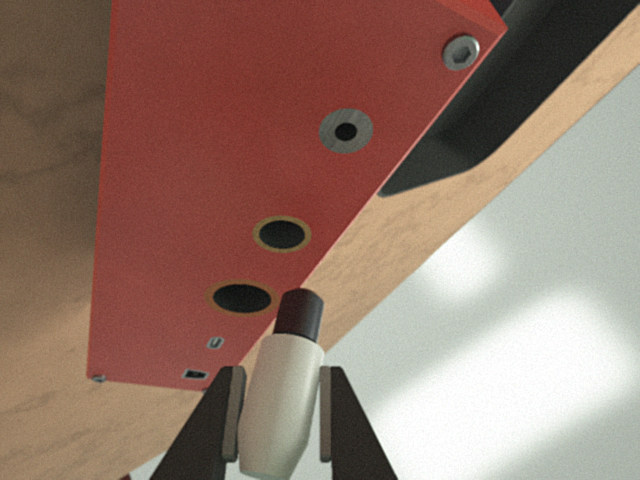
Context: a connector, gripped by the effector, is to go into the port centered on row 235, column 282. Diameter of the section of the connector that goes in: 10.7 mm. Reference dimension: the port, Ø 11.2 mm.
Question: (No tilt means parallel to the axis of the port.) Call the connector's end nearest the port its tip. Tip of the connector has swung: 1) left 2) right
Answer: 2

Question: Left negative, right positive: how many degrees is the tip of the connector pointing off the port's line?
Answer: 11°

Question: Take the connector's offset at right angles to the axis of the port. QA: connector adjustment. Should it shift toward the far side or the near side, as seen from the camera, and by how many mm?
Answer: Near side, 10.5 mm

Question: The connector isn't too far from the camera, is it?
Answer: Yes, it is.

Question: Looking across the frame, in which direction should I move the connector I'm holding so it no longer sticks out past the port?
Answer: To the left.
